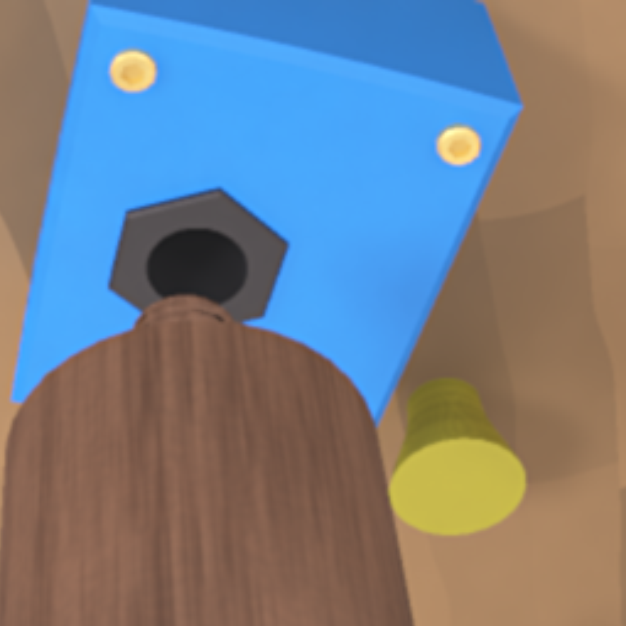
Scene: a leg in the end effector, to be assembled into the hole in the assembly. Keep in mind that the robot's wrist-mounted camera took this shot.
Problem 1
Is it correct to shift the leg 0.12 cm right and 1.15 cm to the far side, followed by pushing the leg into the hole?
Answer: No. Swing the leg's tail end 3° left, pivoting on its tip. Then make that move, and guide it straight in.
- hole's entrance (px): (197, 269)
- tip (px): (183, 335)
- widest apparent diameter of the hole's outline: 102 px
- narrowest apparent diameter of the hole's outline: 81 px
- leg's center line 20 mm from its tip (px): (194, 493)
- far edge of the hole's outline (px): (196, 309)
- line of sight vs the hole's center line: 36°
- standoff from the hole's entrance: 2.60 cm
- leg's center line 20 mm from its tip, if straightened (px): (179, 493)
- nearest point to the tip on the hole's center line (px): (194, 428)
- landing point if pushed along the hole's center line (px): (188, 181)
